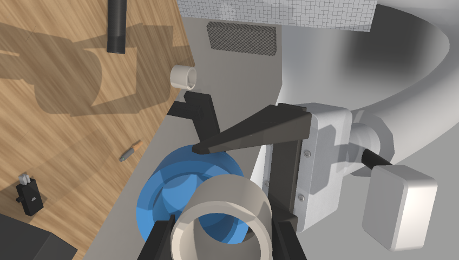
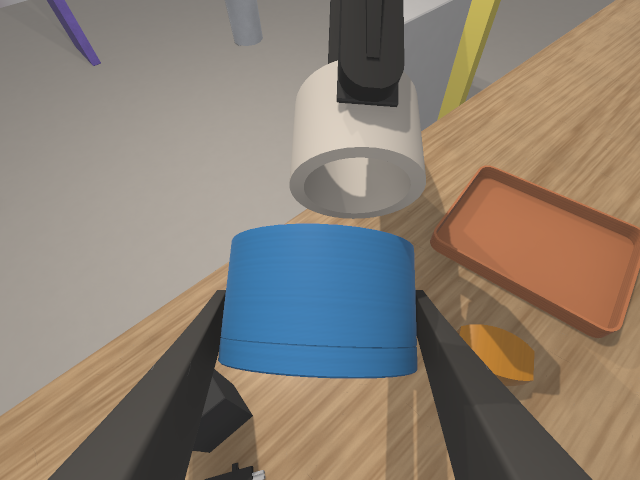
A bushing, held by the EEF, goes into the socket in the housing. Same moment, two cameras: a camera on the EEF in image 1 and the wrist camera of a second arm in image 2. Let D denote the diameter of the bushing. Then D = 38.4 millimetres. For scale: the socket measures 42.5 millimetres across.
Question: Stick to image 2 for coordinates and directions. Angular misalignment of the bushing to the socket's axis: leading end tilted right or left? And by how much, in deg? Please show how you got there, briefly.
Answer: Leading end at (356, 189)
30 mm back along its center line: (355, 108)
If it were straight, that would be at (357, 99)
The difference has a component of 1.9 px left
At about 3.18 px/mm, that's 1.9 / 3.18 = 0.6 mm
Its tail end leans asin(0.6 / 30) = 1° that way, so its leading end points right
So: right, 1°
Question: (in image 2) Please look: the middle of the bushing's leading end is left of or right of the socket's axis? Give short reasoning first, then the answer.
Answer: Leading end at (356, 189), socket at (322, 250)
Gap along the axis ≈ 14.2 mm
Pushed straight in, it lands at (355, 237)
Its miss has a component of 32.4 px right
Scale that way ≈ 3.31 px/mm
Offset = 32.4 / 3.31 = 9.8 mm
So: right
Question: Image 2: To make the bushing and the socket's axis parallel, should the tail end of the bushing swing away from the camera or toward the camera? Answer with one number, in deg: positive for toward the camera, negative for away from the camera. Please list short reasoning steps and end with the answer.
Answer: Leading end at (356, 189)
30 mm back along its center line: (355, 108)
If it were straight, that would be at (357, 99)
The difference has a component of 8.1 px away from the camera
At about 2.07 px/mm, that's 8.1 / 2.07 = 3.9 mm
Its tail end leans asin(3.9 / 30) = 7° that way, so its leading end points toward the camera
So: 7
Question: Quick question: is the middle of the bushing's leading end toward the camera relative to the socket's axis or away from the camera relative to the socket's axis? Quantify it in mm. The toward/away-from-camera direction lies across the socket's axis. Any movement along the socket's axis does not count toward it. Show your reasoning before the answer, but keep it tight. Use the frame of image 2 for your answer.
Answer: Image 2: leading end at (356, 189), socket at (322, 250)
Image 1: leading end at (229, 213), socket at (193, 215)
Let g be the gap along the axis, d the offset away from image 2's camera, and s the offset to the right in image 2
s ≈ 9.8 mm
In image 2 it looks 17.8 mm out along the axis: 0.98 g - 0.22 d + 0.01 s = 17.8
In image 1 it looks 16.2 mm across the axis (right is positive): -0.99 d - 0.12 s = 16.2
Solving: g = 14.1 mm, d = -17.6 mm
So: toward, 17.6 mm
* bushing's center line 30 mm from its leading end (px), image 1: (219, 250)
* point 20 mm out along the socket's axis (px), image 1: (188, 236)
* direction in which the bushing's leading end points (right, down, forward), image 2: [-0.03, 0.93, -0.38]
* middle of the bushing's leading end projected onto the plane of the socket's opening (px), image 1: (229, 201)
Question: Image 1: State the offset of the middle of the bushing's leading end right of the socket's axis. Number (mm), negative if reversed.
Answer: 17.4
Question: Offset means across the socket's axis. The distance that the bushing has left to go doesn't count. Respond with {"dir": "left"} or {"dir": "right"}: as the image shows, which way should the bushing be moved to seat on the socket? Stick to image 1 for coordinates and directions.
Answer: {"dir": "left"}
